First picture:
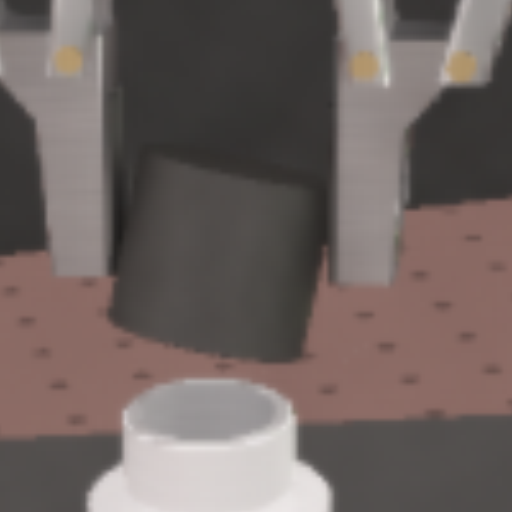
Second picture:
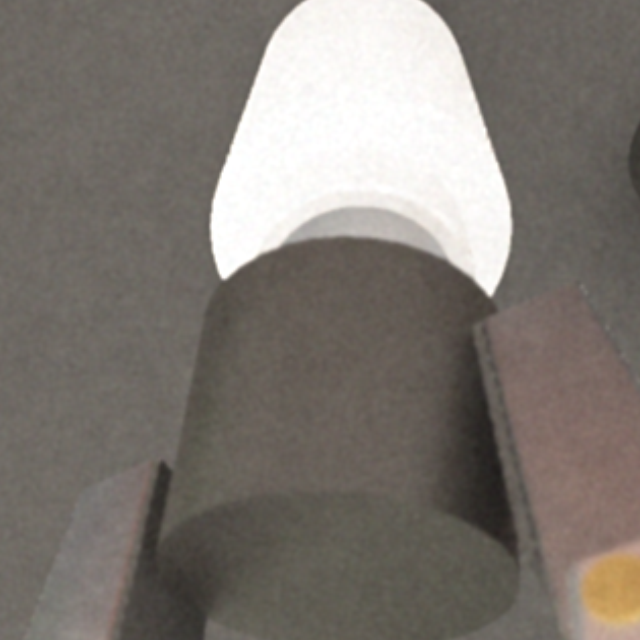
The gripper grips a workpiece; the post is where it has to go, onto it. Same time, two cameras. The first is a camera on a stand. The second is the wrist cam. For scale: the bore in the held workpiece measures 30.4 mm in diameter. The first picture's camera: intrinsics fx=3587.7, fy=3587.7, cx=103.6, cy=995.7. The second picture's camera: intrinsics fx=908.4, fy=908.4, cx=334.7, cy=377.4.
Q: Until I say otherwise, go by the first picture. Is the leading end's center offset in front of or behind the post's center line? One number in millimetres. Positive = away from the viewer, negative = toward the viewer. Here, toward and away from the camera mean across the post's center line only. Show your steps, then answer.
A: The first picture: leading end at x=204, y=338, post at x=207, y=411
The second picture: leading end at x=353, y=343, post at x=359, y=294
Let g be the gap along the axis, d the offset away from the first picture's camera, and s the offset to the right in the first picture
s ≈ -0.3 mm
In the first picture it looks 12.0 mm out along the axis: 0.91 g + 0.41 d = 12.0
In the second picture it looks -0.7 mm across the axis (right is positive): 0.59 d - 0.81 s = -0.7
Solving: g = 13.9 mm, d = -1.6 mm
Final answer: -1.6
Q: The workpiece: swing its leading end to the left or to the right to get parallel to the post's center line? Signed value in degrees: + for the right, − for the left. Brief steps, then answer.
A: Leading end at x=204, y=338
20 mm back along its center line: x=229, y=217
If it were straight, that would be at x=202, y=223
The difference has a component of 27.5 px to the right
At about 6.15 px/mm, that's 27.5 / 6.15 = 4.5 mm
Its back end leans asin(4.5 / 20) = 13° that way, so its leading end points to the left
Final answer: 13
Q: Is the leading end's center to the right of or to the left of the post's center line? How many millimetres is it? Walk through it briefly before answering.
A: Leading end at x=204, y=338, post at x=207, y=411
Gap along the axis ≈ 13.8 mm
Pushed straight on, it lands at x=205, y=415
Its miss has a component of 1.6 px to the left
Scale that way ≈ 5.97 px/mm
Offset = 1.6 / 5.97 = 0.3 mm
Final answer: left, 0.3 mm
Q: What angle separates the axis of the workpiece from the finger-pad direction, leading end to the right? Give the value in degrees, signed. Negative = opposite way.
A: -11
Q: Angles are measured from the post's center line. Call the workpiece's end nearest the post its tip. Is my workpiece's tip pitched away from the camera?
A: No.
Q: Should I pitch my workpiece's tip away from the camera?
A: Yes.
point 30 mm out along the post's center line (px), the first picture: x=204, y=241
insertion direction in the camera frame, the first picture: [0.03, 0.83, 0.55]
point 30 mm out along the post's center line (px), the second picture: x=358, y=443
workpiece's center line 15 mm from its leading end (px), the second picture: x=345, y=458
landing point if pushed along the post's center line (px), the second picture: x=354, y=284
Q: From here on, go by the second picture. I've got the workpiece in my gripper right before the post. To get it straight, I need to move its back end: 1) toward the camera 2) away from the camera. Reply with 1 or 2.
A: 1
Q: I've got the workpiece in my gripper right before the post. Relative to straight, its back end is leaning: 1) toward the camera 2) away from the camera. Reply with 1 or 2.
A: 2
